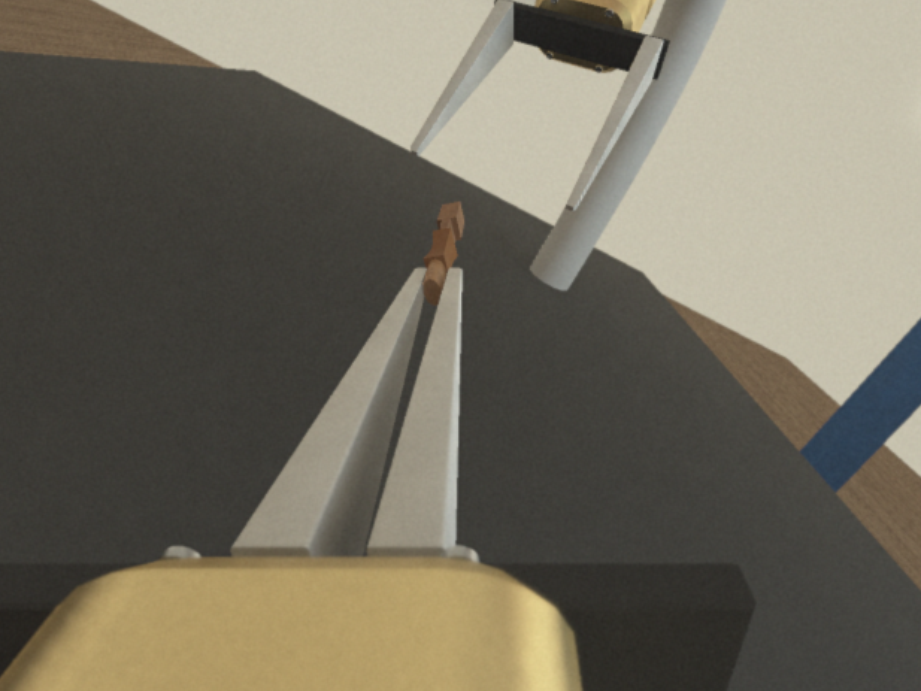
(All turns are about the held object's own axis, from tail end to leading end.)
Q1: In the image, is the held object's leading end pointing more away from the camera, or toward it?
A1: away
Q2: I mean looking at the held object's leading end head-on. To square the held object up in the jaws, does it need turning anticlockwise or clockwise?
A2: anticlockwise
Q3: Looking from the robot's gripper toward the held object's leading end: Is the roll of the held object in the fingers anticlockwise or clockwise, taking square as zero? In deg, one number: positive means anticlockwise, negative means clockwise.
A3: +11
